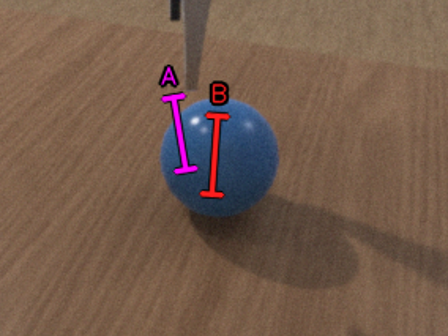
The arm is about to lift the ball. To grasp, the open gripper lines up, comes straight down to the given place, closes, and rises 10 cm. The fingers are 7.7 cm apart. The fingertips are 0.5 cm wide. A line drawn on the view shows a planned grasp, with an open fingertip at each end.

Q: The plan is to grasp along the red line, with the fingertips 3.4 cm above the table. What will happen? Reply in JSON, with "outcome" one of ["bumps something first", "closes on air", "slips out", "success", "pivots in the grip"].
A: {"outcome": "success"}
